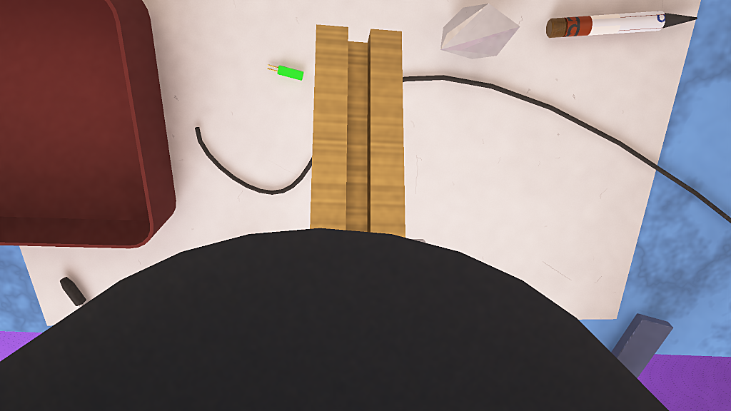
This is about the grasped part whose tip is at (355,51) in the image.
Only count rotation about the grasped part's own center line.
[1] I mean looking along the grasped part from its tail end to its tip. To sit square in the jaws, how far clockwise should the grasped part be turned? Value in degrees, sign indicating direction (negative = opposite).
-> -7.5

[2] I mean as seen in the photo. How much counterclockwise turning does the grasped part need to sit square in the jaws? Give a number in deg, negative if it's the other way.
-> 7.5
